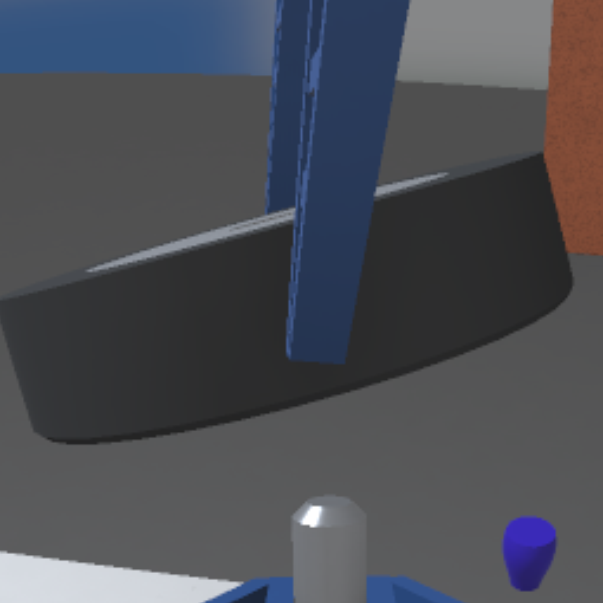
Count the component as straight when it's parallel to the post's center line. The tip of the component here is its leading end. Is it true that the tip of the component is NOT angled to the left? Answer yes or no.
yes
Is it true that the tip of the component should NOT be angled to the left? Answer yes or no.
no
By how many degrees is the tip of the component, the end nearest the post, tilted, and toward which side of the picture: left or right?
14° to the right
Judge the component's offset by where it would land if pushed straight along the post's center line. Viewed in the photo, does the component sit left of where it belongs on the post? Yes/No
Yes
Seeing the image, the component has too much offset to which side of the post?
The left
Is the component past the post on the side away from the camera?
Yes
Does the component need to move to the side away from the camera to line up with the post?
No
